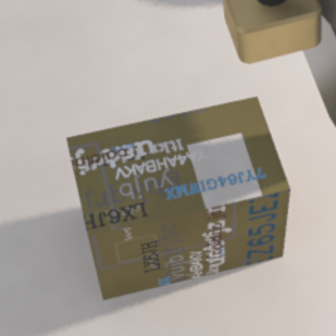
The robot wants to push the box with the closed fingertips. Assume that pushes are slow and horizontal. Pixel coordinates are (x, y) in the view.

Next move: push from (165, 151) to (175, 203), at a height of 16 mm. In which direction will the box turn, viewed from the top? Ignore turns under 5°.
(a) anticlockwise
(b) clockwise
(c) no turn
c
